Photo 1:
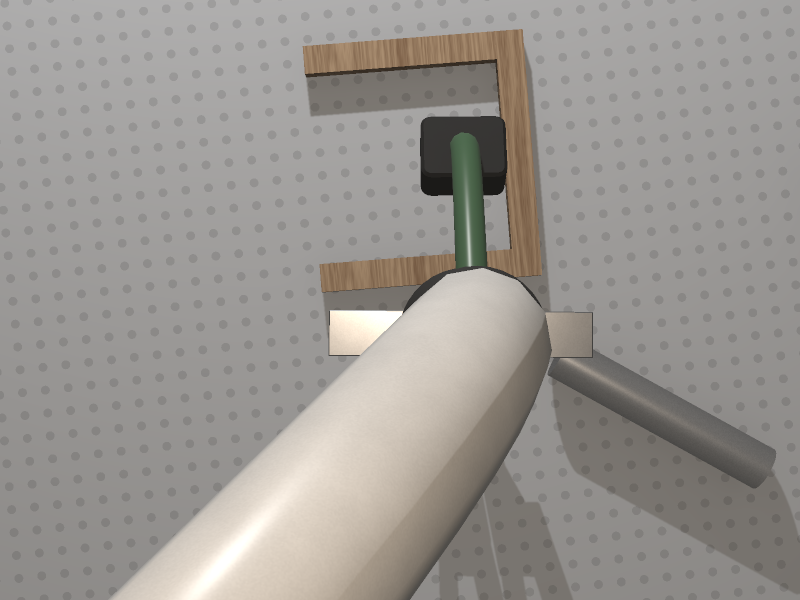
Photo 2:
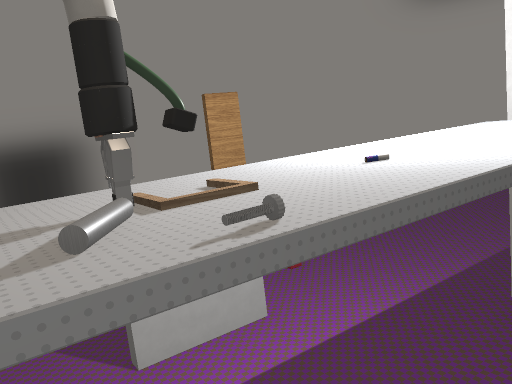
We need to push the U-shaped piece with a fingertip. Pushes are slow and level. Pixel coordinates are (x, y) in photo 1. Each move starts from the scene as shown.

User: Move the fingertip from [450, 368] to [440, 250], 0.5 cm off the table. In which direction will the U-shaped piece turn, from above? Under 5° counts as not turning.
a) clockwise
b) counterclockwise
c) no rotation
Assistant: c

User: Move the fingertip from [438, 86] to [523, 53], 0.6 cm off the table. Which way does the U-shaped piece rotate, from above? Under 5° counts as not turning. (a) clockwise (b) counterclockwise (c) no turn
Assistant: a

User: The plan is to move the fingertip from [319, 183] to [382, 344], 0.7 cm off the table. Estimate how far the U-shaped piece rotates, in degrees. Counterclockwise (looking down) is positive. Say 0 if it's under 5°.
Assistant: 25

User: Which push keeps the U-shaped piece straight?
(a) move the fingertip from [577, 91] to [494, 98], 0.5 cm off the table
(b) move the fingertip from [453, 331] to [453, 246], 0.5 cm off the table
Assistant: (b)

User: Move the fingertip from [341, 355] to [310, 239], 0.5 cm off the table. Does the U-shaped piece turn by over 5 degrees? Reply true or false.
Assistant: true

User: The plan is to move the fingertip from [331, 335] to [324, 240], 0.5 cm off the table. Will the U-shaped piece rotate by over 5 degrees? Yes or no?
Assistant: Yes
